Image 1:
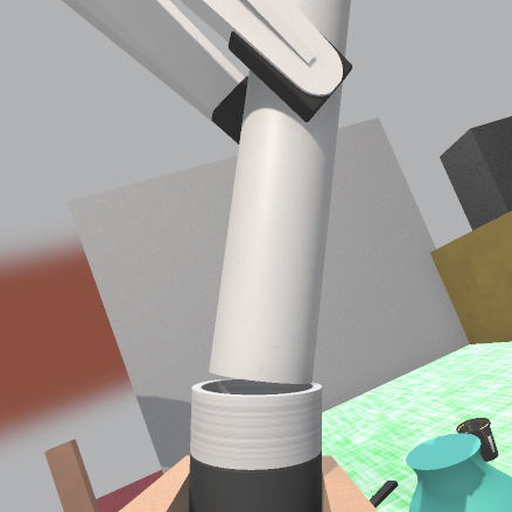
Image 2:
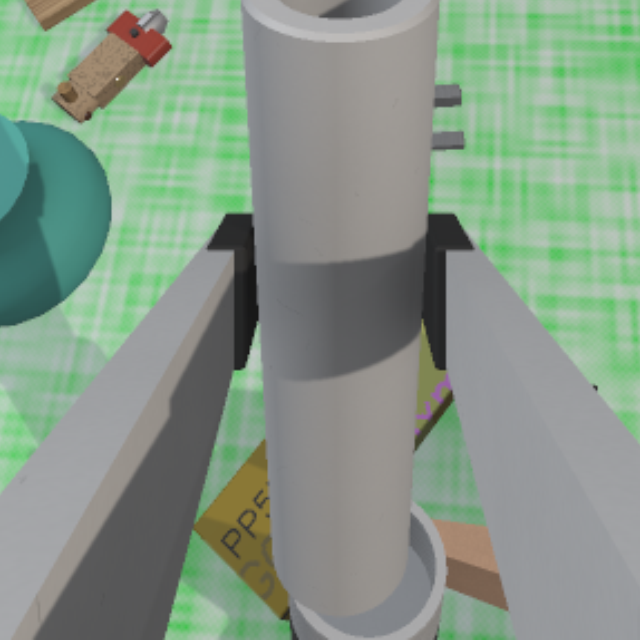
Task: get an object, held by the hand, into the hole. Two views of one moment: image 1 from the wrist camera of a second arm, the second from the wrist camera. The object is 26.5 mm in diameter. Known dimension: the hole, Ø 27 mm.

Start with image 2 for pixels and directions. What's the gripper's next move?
Swing the object's rear end 6° toward the camera, pivoting on its tip. Move the object 5.2 mm right and 1.9 mm toward the camera. Then guide it straight in.
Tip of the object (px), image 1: (260, 376)
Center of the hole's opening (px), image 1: (257, 385)
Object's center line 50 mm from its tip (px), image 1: (282, 191)
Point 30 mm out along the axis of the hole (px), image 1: (259, 263)
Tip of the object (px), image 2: (340, 547)
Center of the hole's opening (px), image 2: (366, 562)
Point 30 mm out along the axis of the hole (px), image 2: (370, 481)
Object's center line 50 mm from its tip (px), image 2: (340, 372)
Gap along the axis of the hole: 1.6 mm
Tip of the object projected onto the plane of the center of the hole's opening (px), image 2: (340, 551)
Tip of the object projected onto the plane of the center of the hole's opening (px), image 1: (260, 382)

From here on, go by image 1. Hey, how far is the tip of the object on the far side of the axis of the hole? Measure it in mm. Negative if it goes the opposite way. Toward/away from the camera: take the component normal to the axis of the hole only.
+5.5

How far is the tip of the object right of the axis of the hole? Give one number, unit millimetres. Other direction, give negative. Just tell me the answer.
+0.8
